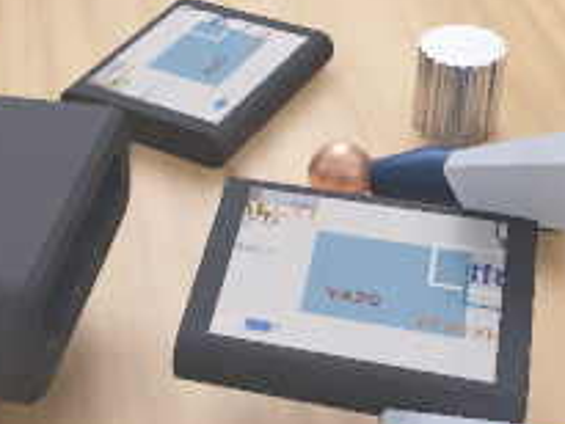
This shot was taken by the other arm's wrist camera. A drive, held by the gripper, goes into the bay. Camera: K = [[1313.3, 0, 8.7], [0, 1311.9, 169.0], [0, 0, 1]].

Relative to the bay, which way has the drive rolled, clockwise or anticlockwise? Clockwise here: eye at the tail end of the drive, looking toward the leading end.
anticlockwise

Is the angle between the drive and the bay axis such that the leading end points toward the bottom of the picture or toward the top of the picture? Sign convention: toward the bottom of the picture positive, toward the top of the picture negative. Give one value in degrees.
-1

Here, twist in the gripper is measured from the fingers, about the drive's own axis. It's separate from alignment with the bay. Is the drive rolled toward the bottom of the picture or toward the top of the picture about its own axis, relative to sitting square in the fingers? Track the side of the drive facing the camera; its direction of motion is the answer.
up
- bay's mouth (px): [85, 244]
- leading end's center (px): [203, 270]
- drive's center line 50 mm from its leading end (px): [502, 319]
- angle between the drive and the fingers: 20°
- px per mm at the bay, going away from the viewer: 1.5
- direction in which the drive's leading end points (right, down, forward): [-0.94, -0.14, 0.31]
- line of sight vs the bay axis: 75°
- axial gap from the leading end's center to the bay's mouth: 22 mm
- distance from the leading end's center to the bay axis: 2 mm
